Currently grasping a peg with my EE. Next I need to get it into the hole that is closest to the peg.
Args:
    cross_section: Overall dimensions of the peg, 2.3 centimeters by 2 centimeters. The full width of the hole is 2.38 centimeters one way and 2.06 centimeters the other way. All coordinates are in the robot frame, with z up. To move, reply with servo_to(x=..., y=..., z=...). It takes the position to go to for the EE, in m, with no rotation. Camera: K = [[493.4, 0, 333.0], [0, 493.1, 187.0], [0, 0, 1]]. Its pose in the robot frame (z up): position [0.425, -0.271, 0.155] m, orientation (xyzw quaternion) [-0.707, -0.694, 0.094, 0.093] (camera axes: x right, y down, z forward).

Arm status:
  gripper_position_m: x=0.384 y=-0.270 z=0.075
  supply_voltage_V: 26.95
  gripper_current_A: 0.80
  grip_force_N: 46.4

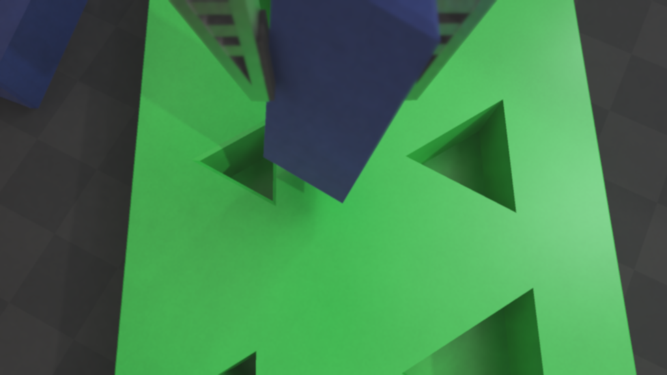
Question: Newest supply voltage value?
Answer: 26.95 V

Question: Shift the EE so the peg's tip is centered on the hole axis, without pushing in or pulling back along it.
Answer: servo_to(x=0.380, y=-0.289, z=0.075)
